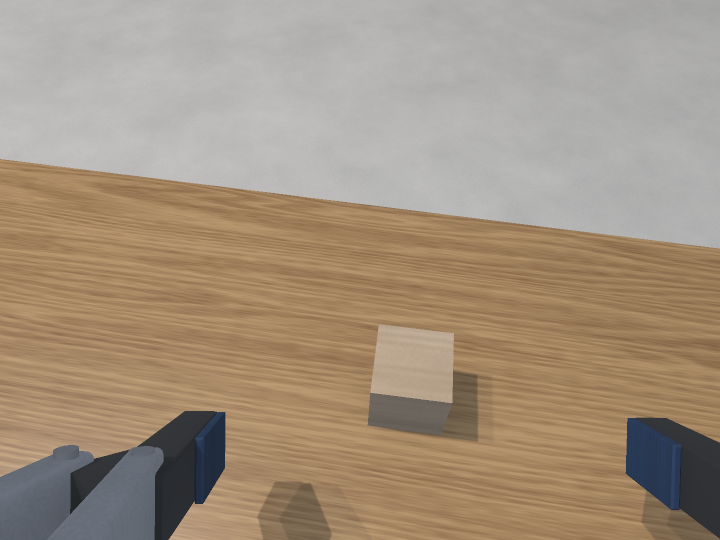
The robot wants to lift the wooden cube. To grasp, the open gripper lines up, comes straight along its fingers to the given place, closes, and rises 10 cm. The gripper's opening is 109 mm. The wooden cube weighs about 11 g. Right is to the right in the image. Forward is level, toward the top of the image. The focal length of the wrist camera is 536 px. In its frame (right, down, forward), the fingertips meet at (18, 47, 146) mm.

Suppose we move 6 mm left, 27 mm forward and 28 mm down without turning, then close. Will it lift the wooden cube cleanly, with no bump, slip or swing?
Yes.
